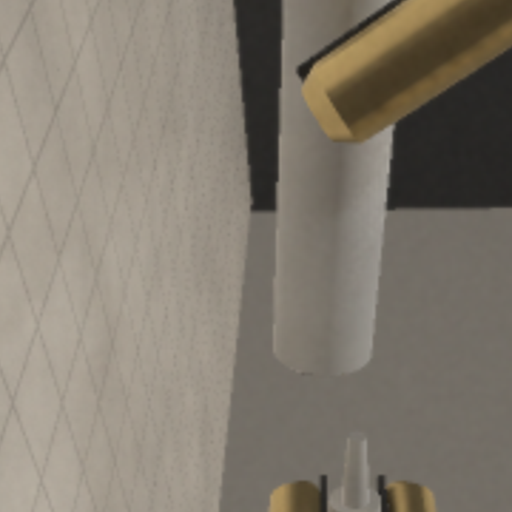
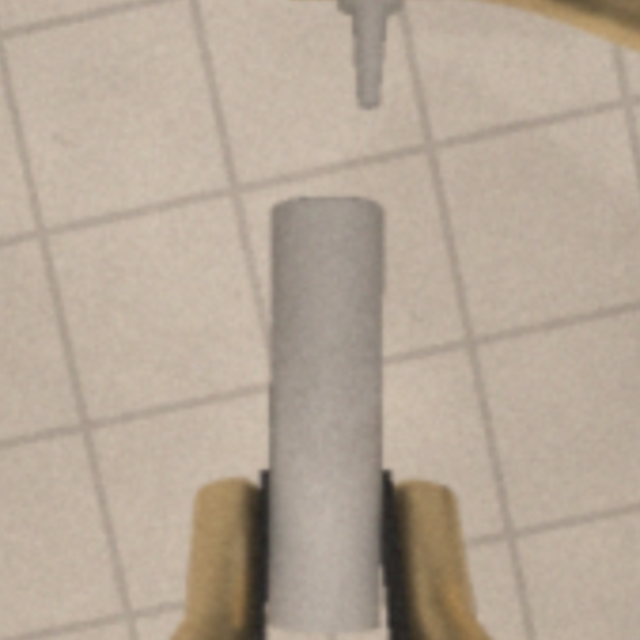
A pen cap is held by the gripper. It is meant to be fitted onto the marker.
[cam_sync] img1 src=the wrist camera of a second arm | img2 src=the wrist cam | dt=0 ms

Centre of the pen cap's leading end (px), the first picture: [322, 352]
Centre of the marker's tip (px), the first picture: [357, 436]
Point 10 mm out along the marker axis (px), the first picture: [359, 355]
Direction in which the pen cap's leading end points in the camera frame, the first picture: [-0.05, 0.82, 0.58]
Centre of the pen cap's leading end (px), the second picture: [327, 206]
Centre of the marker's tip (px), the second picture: [368, 106]
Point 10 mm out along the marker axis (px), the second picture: [366, 219]
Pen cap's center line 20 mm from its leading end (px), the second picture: [325, 422]
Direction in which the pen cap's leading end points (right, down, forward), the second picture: [0.01, -1.00, 0.01]
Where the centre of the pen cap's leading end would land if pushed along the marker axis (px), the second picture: [328, 115]
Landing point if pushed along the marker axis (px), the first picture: [321, 419]
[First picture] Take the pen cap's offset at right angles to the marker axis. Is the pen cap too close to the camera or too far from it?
Too far
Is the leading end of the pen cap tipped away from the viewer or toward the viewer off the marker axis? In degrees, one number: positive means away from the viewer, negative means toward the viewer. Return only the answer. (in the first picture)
0
